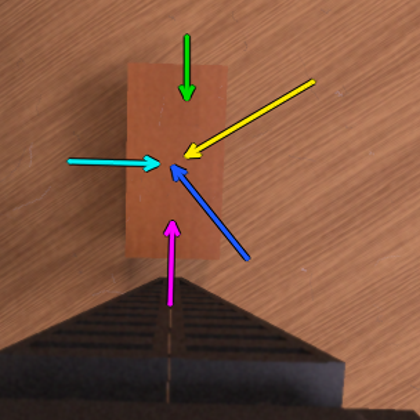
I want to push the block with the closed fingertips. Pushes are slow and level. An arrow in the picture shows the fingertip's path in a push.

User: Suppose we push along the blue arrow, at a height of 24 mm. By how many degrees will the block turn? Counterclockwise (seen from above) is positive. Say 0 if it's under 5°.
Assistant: -16
